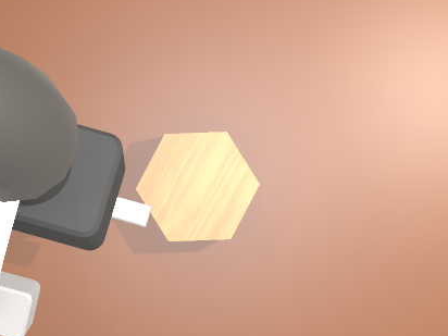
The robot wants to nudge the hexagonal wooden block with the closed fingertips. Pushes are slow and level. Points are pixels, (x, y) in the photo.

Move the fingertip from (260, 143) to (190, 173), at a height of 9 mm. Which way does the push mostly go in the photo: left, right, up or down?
left

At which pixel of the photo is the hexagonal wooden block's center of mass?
(198, 185)

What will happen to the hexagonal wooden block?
It slides, and turns counterclockwise by about 25° (seen from above).
